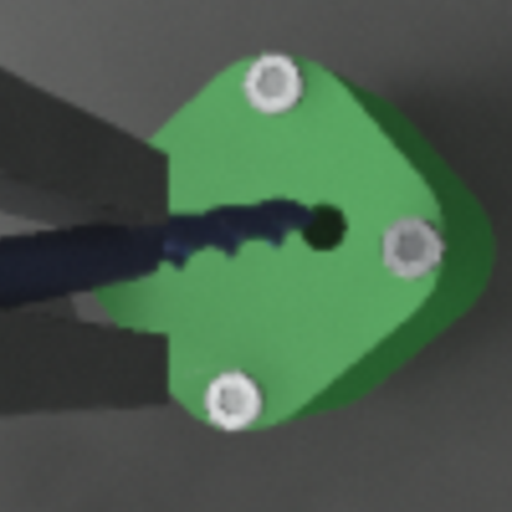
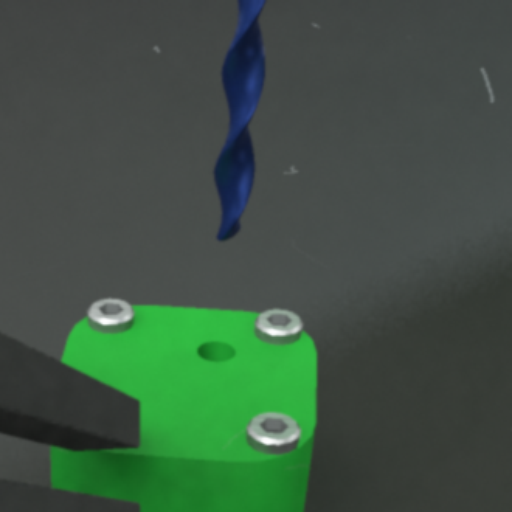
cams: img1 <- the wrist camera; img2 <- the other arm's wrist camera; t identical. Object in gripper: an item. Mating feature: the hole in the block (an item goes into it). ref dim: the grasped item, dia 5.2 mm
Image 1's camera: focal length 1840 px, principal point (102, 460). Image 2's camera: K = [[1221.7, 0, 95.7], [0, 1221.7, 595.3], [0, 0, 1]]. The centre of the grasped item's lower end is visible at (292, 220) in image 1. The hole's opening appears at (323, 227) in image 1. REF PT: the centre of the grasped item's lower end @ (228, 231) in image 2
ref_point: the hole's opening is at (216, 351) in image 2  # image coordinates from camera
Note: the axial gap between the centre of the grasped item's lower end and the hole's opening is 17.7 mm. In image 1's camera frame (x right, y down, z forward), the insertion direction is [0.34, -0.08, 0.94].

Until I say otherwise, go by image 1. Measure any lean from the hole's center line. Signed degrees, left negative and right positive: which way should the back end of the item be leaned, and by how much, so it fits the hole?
+5°
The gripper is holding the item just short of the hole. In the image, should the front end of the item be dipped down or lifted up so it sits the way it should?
down
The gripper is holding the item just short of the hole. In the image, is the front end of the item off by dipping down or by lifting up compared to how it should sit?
up
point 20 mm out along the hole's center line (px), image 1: (279, 220)
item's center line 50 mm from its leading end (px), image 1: (89, 257)
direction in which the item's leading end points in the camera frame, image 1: [0.41, -0.17, 0.89]
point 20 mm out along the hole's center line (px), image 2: (226, 217)
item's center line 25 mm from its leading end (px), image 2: (246, 42)
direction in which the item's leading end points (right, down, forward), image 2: [0.00, 0.65, 0.76]
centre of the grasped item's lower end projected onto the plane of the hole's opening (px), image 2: (220, 349)
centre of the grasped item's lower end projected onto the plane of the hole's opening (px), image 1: (330, 226)
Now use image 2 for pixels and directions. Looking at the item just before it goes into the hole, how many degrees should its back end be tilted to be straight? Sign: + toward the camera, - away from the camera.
-7°
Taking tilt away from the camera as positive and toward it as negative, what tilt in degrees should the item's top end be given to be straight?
+7°
